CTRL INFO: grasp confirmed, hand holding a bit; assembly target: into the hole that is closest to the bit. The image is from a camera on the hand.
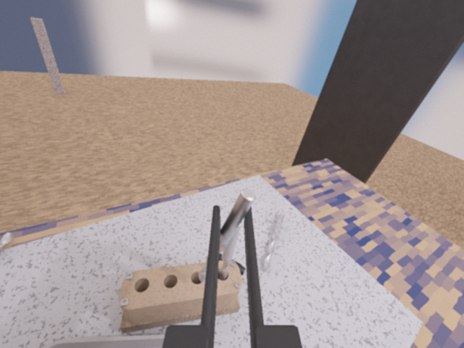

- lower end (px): (201, 277)
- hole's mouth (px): (197, 277)
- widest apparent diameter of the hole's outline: 14 px
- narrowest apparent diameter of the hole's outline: 13 px
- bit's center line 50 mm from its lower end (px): (220, 243)
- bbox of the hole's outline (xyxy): [190, 271, 204, 284]
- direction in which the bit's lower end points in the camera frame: [-0.35, 0.75, 0.56]
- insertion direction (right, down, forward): [-0.16, 0.80, 0.58]
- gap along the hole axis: 15 mm
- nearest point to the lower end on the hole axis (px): (198, 268)
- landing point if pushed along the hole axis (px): (199, 285)

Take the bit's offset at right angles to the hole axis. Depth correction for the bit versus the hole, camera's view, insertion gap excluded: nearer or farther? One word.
farther

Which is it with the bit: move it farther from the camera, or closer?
Move it farther from the camera, 7 mm.

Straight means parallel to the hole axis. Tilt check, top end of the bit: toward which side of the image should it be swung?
Left

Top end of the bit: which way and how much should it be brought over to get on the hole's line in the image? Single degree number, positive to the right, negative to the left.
-12°

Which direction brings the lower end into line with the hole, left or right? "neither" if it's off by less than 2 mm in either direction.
left

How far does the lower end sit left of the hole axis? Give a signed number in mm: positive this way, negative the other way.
-3

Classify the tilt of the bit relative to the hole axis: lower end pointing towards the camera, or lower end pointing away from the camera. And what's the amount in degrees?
away, 1°
